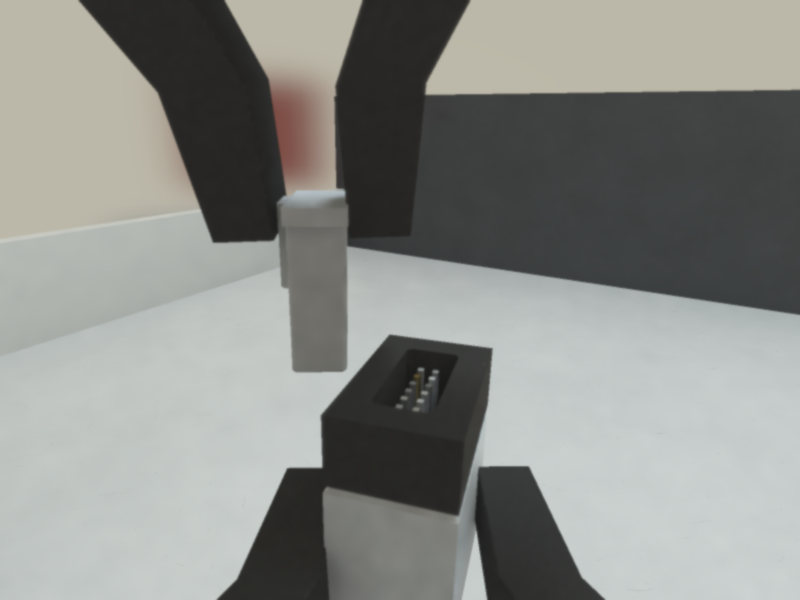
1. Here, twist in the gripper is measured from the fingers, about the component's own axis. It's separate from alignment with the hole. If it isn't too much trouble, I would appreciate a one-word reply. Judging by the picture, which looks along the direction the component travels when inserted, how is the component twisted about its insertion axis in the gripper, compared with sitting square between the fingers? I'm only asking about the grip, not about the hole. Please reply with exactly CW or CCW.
CCW
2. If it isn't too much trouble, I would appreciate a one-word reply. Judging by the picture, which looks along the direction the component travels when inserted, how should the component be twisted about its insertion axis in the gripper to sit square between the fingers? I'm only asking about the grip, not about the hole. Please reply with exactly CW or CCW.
CW
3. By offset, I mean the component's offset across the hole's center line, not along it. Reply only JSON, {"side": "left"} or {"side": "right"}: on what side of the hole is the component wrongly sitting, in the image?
{"side": "left"}
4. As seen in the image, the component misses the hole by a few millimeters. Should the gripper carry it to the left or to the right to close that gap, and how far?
To the right, 12.2 mm
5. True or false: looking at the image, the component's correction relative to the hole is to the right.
True
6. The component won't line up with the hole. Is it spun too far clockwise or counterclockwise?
It's spun 22° too far counterclockwise.
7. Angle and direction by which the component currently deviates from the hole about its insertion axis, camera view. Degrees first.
22° counterclockwise
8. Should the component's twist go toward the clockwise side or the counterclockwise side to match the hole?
clockwise
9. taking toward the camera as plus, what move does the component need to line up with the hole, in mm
+6.9 mm
